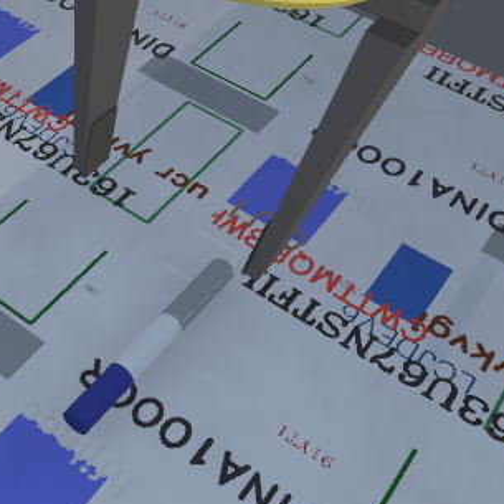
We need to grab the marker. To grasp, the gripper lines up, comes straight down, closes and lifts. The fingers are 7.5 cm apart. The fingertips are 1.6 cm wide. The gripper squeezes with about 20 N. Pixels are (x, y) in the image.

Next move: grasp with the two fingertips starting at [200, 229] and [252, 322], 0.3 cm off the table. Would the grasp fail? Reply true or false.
true
